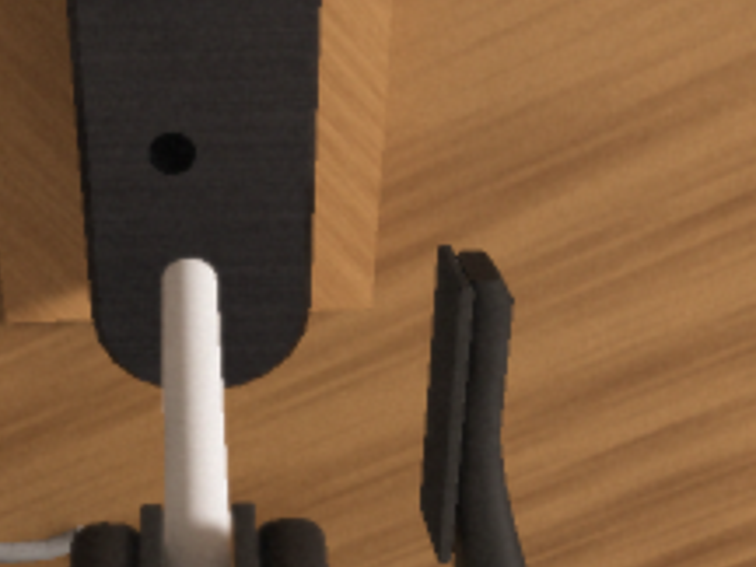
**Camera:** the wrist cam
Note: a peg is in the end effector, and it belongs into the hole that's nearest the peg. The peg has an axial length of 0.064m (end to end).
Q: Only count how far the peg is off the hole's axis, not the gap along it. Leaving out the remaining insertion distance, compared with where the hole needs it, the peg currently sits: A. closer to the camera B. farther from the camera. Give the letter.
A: A

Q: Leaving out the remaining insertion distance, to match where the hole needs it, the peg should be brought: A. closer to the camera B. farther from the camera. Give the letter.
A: B

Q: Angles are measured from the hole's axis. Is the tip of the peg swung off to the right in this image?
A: Yes.

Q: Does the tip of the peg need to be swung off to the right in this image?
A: No.

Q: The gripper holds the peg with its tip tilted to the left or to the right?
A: The tip is tilted to the right.
